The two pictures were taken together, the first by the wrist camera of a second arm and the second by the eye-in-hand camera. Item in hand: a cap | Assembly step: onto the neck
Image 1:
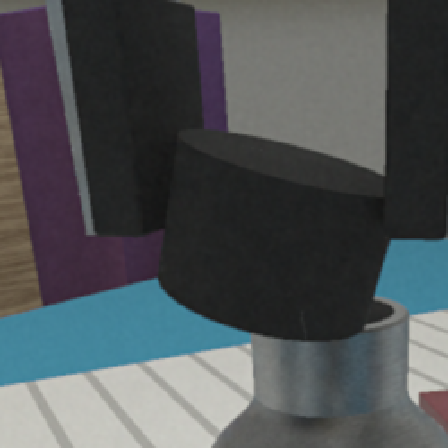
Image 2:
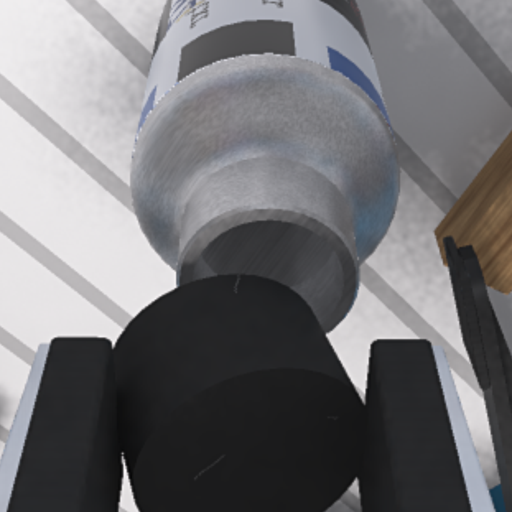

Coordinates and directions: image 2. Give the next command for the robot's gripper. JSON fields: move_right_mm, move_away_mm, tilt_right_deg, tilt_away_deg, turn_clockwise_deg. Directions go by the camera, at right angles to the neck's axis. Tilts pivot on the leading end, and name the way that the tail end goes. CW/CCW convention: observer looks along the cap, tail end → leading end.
{"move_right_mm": 7.7, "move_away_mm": -11.6, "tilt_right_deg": -16, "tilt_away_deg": 0, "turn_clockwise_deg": 0}
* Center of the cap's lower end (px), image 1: [263, 298]
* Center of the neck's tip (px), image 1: [329, 311]
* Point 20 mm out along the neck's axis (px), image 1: [326, 188]
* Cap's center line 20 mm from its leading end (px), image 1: [292, 168]
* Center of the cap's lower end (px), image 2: [215, 363]
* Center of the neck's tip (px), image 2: [268, 284]
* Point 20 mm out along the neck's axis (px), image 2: [270, 373]
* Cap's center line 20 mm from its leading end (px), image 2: [253, 458]
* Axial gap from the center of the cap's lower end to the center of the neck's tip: 4.7 mm
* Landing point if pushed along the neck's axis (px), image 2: [216, 344]
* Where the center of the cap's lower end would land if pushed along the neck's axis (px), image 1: [265, 327]

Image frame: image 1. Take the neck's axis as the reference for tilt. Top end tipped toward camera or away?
toward
